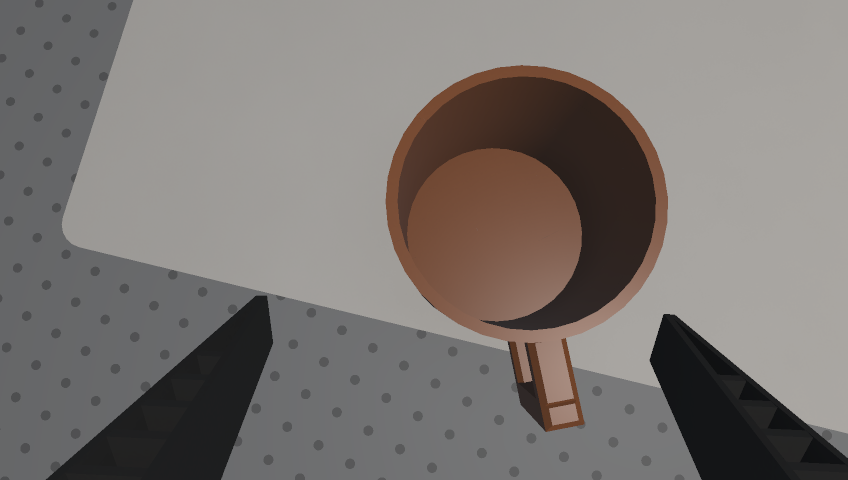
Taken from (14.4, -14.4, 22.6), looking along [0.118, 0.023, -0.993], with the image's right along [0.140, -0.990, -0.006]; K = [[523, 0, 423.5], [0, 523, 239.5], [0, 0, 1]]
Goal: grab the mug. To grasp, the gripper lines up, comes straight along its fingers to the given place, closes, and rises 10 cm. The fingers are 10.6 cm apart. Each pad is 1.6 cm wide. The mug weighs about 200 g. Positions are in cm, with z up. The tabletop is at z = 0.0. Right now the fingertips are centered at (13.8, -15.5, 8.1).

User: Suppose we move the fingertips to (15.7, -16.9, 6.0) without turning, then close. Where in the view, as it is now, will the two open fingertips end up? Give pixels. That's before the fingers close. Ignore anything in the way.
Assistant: (344, 266) and (677, 281)

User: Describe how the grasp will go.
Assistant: It's held firmly, and lifts cleanly.
